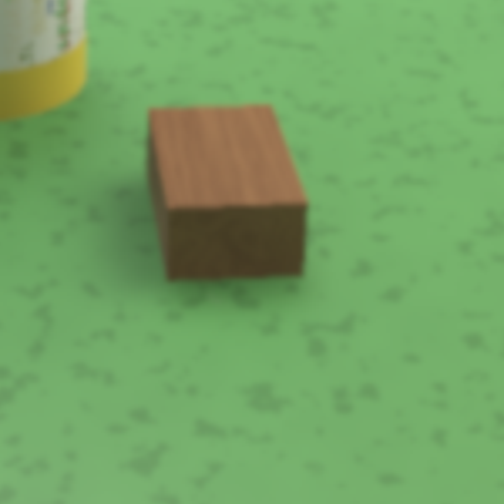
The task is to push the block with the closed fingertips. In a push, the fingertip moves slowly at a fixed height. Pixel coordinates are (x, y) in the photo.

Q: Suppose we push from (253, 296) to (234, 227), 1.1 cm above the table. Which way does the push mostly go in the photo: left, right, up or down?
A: up

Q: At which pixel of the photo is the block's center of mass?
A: (221, 188)

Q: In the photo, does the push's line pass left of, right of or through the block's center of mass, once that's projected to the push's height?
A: Through it

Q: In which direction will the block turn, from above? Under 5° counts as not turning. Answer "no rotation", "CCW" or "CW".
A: no rotation
